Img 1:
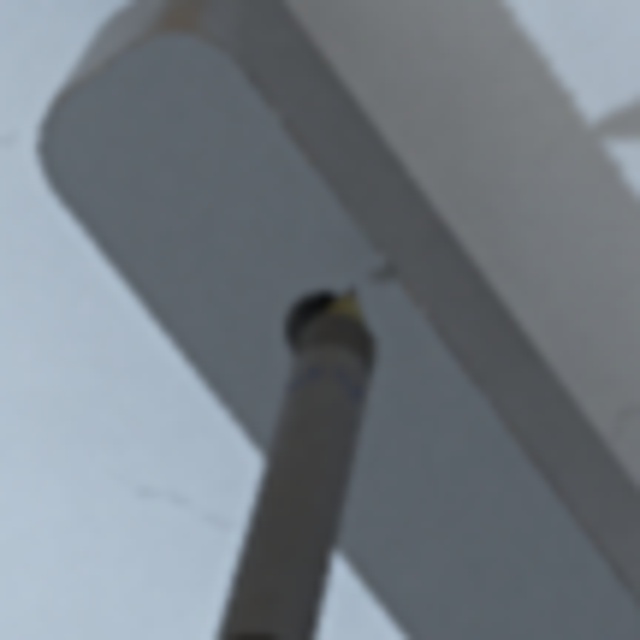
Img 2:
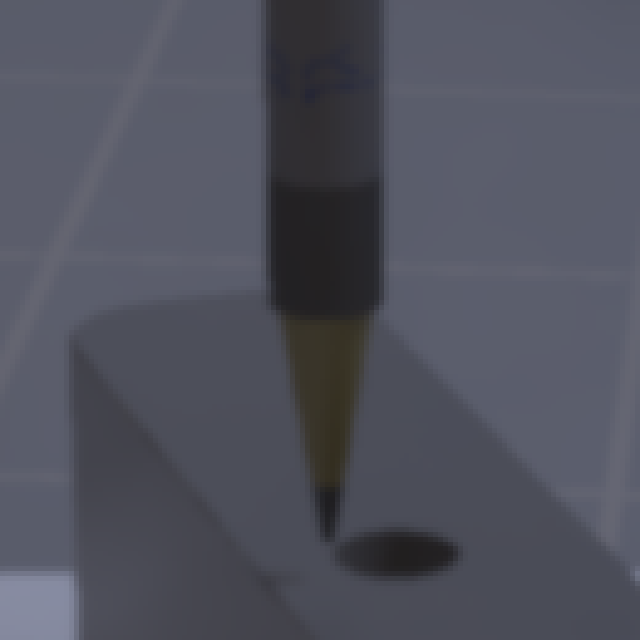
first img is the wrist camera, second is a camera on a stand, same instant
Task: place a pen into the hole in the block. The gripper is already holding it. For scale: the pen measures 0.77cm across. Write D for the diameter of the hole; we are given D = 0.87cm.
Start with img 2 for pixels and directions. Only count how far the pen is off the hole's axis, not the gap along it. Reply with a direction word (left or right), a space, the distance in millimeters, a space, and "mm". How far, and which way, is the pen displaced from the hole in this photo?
left 4.6 mm
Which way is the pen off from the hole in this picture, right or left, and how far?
Left, 4.6 mm
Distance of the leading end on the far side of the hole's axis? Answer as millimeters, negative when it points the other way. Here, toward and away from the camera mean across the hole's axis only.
-4.3
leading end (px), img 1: (351, 290)
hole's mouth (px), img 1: (325, 330)
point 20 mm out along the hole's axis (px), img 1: (307, 400)
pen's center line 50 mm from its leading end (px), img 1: (305, 480)
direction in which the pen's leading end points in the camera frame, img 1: [0.00, -0.47, 0.88]
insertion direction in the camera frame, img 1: [0.00, -0.47, 0.88]
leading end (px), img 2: (328, 540)
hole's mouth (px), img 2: (396, 553)
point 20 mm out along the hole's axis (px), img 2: (395, 279)
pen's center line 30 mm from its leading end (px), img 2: (324, 116)
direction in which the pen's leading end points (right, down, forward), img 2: [-0.05, 0.93, 0.37]
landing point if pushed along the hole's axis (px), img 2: (328, 579)
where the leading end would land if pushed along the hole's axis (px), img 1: (354, 281)
